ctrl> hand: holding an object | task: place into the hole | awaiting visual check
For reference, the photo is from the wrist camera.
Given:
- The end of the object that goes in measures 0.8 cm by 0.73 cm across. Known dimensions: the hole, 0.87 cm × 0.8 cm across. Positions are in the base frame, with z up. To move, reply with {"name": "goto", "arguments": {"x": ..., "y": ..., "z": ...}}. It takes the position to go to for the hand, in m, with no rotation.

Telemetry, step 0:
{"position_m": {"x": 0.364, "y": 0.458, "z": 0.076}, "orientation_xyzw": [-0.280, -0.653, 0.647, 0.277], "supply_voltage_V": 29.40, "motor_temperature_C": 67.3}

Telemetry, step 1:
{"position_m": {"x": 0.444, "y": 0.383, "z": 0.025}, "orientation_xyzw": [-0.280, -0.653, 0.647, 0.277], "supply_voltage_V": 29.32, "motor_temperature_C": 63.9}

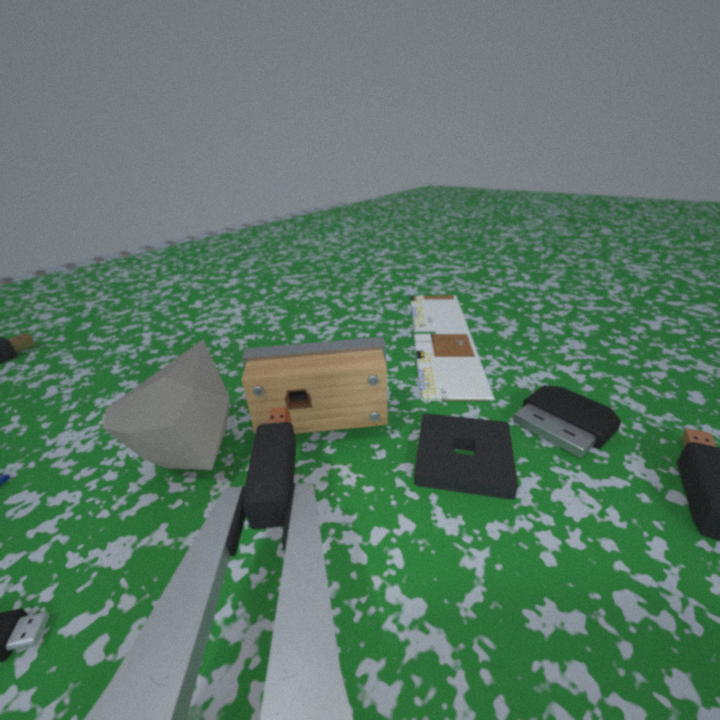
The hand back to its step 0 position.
{"name": "goto", "arguments": {"x": 0.364, "y": 0.458, "z": 0.076}}
